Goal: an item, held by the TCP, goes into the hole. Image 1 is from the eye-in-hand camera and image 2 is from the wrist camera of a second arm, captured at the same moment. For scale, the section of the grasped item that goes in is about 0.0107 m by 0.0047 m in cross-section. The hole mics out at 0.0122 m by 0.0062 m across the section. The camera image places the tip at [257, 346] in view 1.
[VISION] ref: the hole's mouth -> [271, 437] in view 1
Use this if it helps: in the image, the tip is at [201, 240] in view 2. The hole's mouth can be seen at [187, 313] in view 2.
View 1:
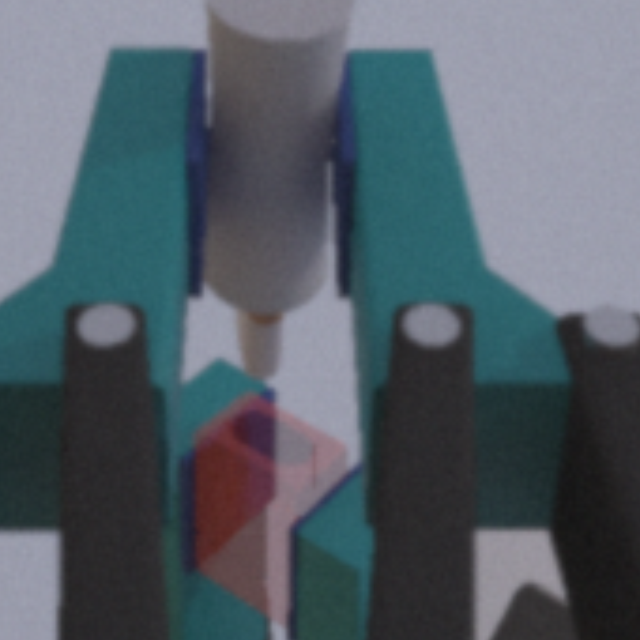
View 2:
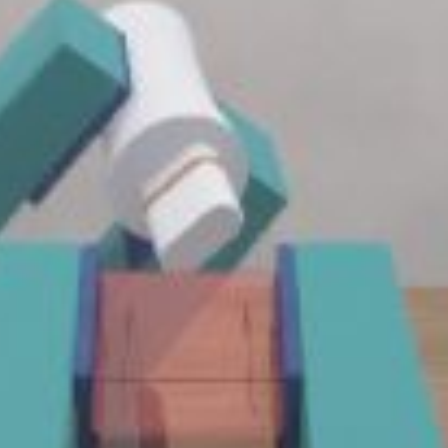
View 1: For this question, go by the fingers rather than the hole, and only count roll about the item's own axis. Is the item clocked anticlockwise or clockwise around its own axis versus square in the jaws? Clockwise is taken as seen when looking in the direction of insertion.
Anticlockwise

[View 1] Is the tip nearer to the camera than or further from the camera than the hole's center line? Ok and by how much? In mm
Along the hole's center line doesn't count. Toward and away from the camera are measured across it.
Further, 0.2 mm

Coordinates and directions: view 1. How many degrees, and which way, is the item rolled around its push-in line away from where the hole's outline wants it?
40.5° clockwise.

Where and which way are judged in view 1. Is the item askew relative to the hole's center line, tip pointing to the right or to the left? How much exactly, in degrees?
Left, 2.3°

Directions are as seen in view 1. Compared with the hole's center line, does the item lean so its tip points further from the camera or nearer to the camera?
Further
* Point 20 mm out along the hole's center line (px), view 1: [272, 308]
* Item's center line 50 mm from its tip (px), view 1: [277, 30]
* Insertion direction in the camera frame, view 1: [-0.02, 0.92, 0.39]
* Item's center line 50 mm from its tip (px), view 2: [139, 72]
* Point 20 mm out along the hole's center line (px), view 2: [187, 203]
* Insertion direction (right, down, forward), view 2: [0.00, 0.51, -0.86]
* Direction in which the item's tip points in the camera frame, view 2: [0.16, 0.39, -0.91]
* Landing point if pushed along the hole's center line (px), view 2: [202, 320]
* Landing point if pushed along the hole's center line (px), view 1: [257, 436]
